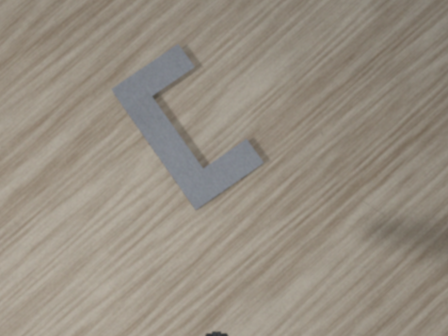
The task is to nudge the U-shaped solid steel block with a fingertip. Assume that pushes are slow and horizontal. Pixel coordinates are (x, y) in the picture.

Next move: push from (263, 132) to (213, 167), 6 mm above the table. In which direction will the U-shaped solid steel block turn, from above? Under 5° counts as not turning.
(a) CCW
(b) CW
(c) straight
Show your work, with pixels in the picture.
In the picture, it goes mostly left.
The center of mass is at (179, 132).
The push's line passes below the center of mass.
Pushing left, below the center of mass, turns it clockwise.
Answer: b
